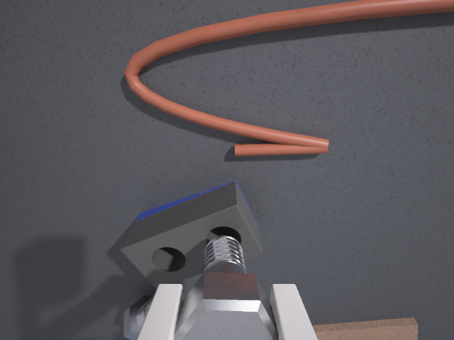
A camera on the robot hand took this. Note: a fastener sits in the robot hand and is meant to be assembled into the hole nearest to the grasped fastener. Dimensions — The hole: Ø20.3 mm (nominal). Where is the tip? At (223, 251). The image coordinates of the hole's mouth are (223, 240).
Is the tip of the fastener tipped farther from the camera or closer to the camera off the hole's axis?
Farther

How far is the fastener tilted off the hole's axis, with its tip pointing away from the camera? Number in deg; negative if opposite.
10

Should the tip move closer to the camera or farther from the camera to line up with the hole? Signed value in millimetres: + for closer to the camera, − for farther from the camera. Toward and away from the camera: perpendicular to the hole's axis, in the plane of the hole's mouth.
-0.8

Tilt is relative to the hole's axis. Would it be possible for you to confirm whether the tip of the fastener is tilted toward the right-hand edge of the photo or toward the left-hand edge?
It is tilted toward the left-hand edge.
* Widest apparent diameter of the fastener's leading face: 34 px
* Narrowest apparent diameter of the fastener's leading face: 29 px
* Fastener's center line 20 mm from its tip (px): (224, 279)
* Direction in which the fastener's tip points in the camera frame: [-0.04, -0.27, 0.96]
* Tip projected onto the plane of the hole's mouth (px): (223, 239)
